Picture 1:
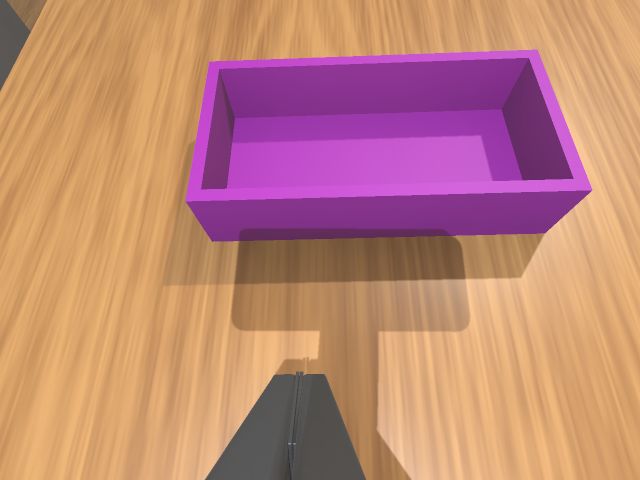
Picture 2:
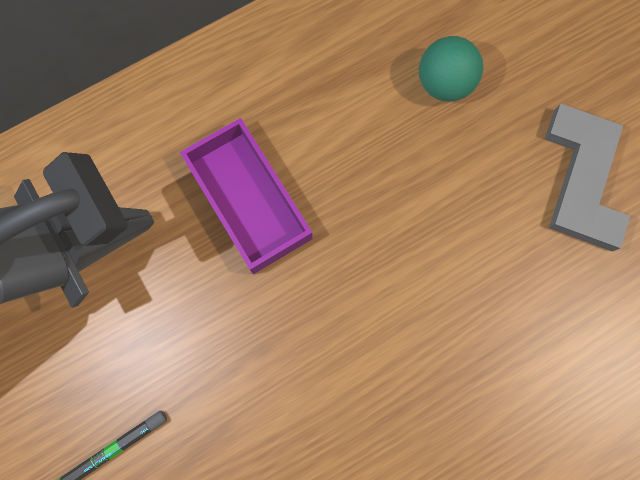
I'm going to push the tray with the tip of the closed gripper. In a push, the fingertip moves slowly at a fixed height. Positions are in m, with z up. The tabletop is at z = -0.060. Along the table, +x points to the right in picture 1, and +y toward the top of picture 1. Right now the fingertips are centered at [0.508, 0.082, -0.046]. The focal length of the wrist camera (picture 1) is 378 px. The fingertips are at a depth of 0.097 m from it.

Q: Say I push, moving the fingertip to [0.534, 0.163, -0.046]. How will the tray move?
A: It slides along with almost no turn.
